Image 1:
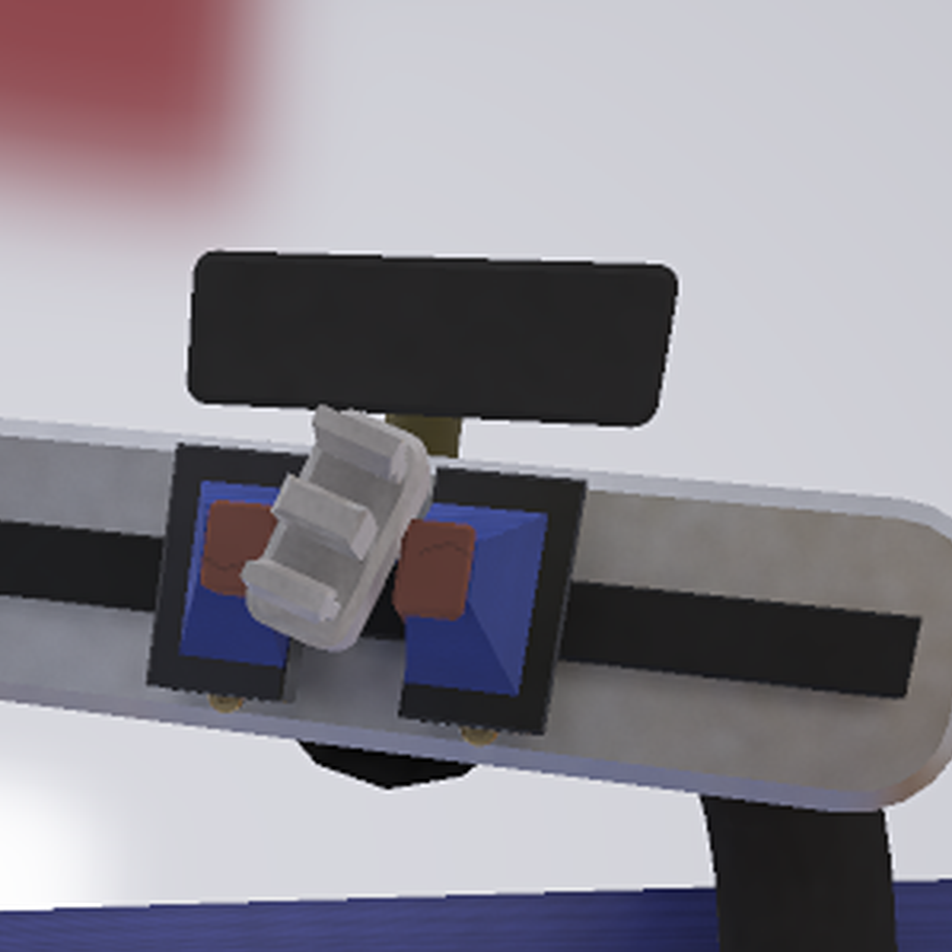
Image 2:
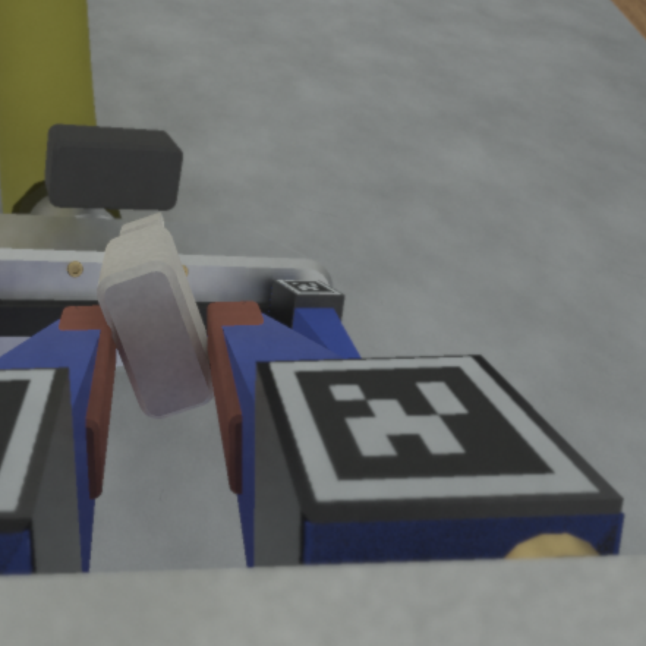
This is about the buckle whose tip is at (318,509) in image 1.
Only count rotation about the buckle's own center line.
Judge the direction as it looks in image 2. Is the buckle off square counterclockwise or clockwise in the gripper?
counterclockwise

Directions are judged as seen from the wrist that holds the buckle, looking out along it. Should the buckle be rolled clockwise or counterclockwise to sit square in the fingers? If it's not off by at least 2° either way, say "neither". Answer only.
clockwise

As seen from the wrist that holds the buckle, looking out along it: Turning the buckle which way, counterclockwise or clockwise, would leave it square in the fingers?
clockwise

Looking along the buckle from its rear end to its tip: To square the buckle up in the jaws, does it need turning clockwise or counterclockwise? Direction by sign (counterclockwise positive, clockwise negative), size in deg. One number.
-18

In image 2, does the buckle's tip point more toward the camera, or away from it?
away
